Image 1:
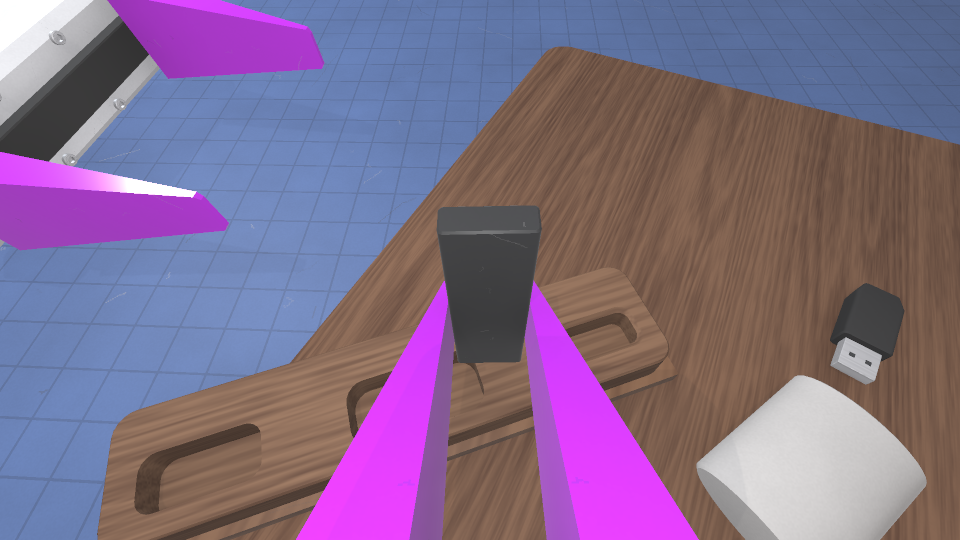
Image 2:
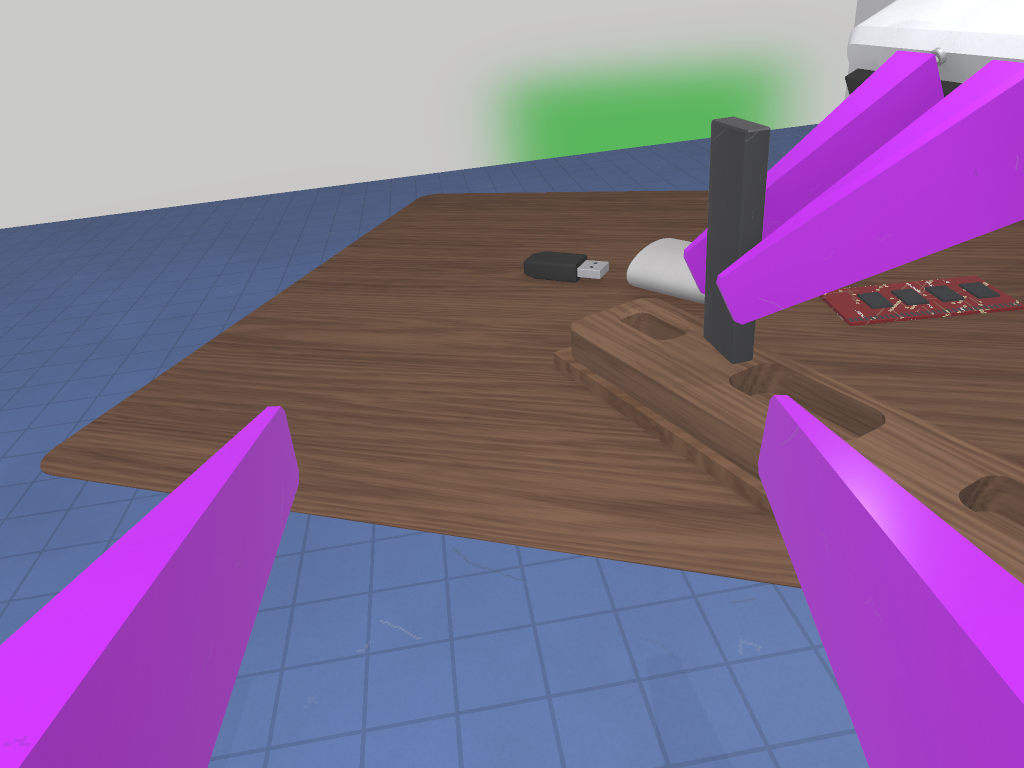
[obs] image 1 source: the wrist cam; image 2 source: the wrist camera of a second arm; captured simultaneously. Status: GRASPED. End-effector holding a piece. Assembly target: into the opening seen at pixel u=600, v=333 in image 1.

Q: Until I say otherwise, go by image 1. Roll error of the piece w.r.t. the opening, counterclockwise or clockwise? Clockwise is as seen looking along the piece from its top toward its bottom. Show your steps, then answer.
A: Across its bottom, its midline runs from (459, 353) to (519, 352)
Matched to the opening, that would run from (460, 361) to (517, 343)
So it's rolled about 18° clockwise
Answer: clockwise
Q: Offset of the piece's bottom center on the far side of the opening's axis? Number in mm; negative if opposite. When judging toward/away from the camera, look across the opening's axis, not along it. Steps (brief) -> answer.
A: Image 1: bottom at (489, 352), opening at (600, 333)
Image 2: bottom at (727, 348), opening at (652, 322)
Let g be the gap along the axis, d the offset away from image 1's camera, and s the offset to the right in image 1
s ≈ -34.3 mm
In image 1 it looks -21.6 mm out along the axis: 0.48 g + 0.85 d + 0.2 s = -21.6
In image 2 it looks -8.3 mm out along the axis: 0.9 g - 0.02 d + 0.43 s = -8.3
Solving: g = 6.7 mm, d = -21.1 mm
Answer: -21.1
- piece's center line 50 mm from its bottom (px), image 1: (489, 265)
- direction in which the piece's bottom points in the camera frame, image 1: [0.02, 0.56, 0.83]
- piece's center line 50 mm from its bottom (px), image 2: (736, 186)
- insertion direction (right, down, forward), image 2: [0.09, 0.86, 0.49]
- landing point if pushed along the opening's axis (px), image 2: (725, 367)
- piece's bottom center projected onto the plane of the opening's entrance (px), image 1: (489, 360)
